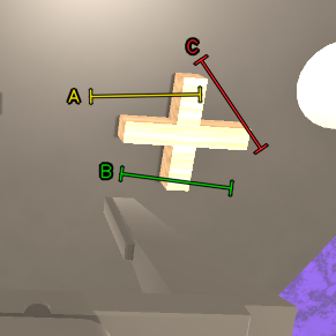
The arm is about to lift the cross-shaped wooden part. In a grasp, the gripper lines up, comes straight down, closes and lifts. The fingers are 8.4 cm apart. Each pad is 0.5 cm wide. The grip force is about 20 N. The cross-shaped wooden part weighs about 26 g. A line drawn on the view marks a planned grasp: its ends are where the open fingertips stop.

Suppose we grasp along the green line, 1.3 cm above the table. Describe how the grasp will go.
It's held firmly, and lifts cleanly.
